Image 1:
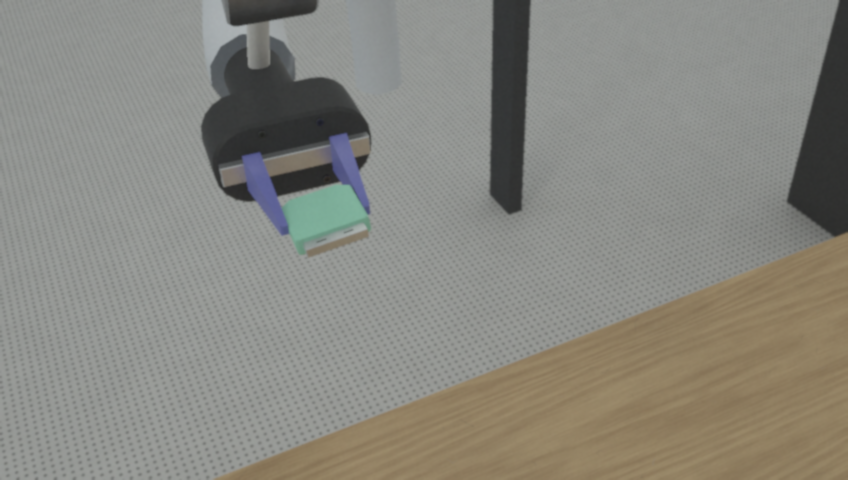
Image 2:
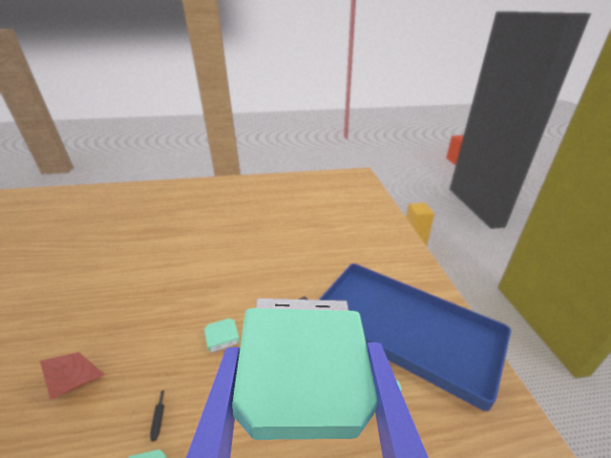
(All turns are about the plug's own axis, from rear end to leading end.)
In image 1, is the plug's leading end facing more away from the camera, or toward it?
toward

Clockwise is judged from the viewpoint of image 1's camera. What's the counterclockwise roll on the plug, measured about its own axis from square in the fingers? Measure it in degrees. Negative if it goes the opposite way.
6

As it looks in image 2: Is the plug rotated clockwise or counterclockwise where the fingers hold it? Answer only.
clockwise

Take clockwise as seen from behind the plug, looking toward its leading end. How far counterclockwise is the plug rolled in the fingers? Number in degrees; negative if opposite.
-6
